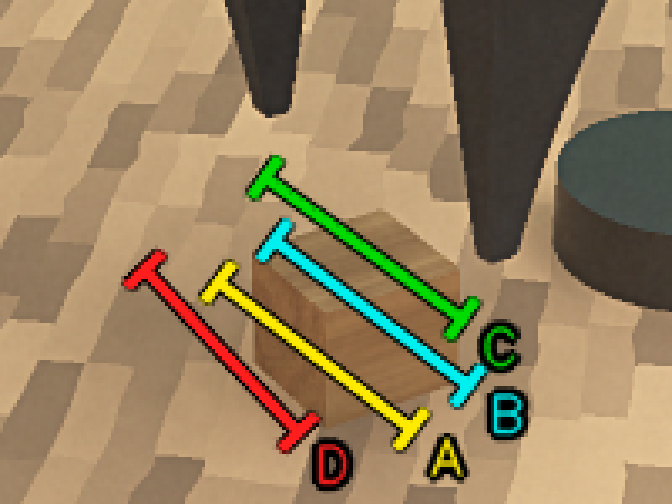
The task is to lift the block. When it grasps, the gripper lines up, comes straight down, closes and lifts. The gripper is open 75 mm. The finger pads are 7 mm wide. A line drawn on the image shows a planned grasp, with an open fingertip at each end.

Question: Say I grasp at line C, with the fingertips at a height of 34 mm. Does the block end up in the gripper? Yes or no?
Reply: No
